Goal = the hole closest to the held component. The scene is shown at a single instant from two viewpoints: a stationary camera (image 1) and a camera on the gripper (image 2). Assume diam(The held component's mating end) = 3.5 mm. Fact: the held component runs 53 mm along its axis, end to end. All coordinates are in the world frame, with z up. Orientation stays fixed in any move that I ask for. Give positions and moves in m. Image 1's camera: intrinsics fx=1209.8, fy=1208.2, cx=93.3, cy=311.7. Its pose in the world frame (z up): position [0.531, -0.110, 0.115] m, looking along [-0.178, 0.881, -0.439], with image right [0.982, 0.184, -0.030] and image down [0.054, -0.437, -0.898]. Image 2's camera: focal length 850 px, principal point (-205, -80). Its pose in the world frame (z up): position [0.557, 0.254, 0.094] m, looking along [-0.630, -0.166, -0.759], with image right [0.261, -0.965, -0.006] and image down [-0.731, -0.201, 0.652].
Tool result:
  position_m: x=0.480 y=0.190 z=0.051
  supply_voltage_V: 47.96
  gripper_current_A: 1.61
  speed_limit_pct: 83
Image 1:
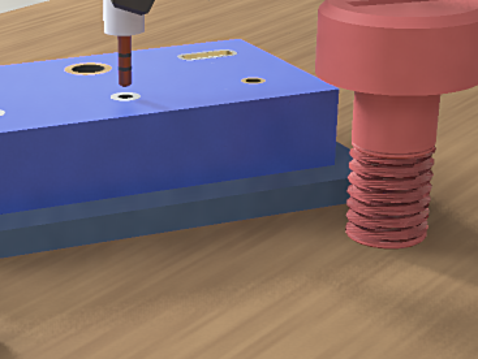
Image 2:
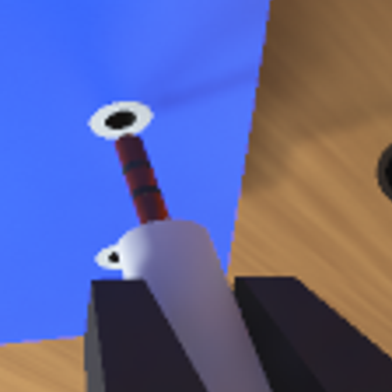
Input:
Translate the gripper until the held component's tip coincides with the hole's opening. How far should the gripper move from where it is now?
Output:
x=0.000 y=0.000 z=-0.003

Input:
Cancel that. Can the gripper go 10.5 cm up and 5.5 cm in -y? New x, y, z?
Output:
x=0.480 y=0.135 z=0.156
